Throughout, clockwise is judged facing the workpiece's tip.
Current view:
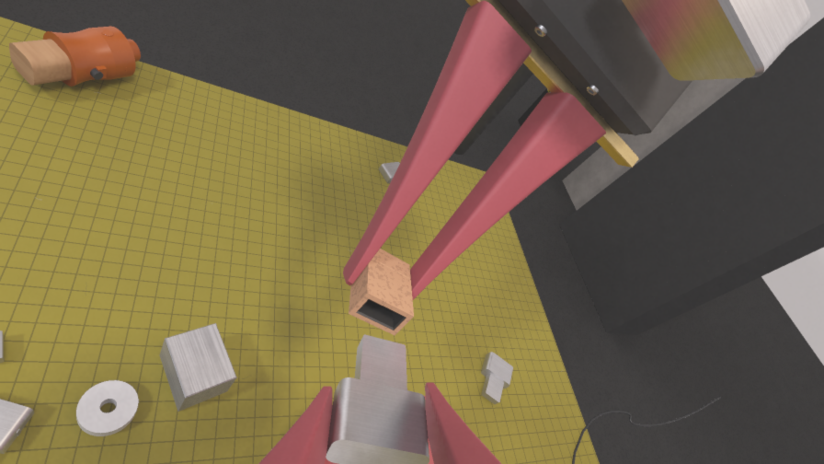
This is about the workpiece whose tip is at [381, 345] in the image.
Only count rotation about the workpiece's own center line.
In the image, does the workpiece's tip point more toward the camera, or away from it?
Away
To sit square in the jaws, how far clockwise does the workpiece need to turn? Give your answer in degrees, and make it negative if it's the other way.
20.6
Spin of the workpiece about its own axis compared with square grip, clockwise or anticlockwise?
Anticlockwise
